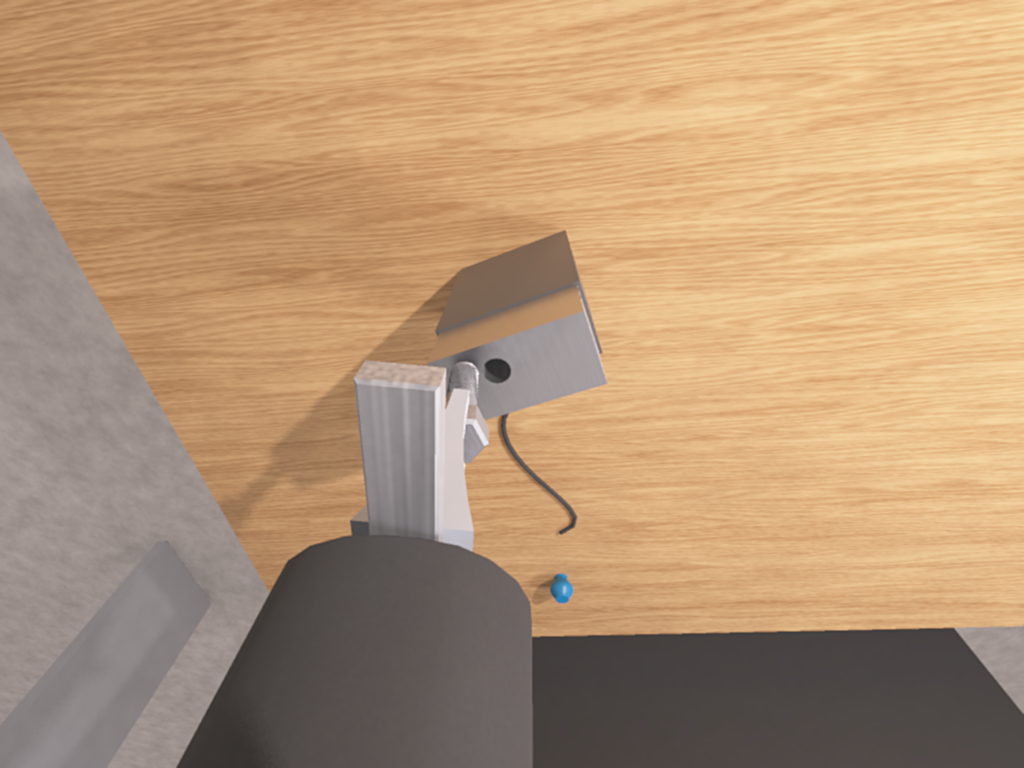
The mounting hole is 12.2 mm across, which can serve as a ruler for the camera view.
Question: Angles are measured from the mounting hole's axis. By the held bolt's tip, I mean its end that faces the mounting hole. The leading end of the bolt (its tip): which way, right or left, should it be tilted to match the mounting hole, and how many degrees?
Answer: Right, 3.5°
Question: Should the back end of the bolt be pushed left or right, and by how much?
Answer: Left, 3.5°
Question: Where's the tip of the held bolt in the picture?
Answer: [464, 373]
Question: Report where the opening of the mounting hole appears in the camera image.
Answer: [496, 370]
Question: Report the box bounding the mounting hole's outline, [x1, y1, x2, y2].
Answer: [482, 358, 511, 383]
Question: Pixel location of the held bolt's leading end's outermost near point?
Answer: [466, 361]
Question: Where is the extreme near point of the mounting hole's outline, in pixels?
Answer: [499, 358]
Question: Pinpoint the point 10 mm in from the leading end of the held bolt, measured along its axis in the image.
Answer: [462, 386]
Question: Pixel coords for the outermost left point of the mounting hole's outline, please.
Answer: [482, 368]
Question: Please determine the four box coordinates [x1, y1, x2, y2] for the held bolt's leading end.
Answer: [450, 361, 478, 385]
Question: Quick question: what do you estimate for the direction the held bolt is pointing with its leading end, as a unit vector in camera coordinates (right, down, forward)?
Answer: [-0.03, -0.52, 0.85]
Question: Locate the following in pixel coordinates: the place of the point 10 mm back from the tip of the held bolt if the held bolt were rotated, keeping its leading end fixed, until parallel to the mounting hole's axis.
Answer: [461, 386]
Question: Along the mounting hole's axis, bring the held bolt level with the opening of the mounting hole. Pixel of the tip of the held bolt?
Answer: [465, 369]
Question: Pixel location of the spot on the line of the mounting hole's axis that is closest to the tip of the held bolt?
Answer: [496, 375]
